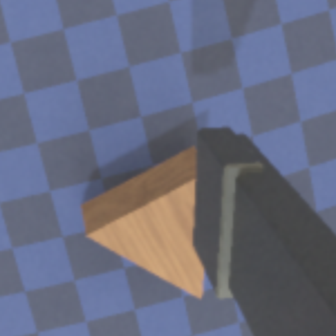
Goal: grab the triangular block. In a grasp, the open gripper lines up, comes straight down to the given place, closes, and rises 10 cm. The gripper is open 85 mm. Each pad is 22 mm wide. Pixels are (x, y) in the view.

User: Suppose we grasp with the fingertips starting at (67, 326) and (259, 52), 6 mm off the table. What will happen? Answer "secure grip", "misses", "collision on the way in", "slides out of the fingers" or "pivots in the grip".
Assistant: secure grip
